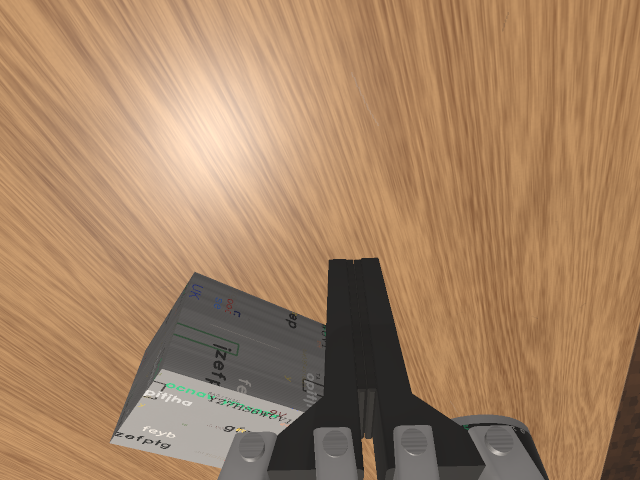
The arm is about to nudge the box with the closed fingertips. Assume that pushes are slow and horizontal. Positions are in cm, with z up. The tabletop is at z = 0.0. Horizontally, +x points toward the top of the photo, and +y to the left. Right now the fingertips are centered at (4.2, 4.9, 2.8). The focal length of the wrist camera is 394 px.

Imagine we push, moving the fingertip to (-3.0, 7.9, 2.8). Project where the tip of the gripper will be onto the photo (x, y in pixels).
(273, 404)

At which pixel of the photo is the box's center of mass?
(242, 385)

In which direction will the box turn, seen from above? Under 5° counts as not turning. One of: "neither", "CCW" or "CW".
CW

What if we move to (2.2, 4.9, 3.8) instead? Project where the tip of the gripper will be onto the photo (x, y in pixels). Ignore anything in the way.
(351, 352)

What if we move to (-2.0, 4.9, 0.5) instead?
(342, 342)

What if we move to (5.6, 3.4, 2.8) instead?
(412, 250)

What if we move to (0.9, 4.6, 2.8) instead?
(356, 350)

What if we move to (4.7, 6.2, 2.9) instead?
(311, 276)

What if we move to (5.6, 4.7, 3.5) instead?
(368, 269)
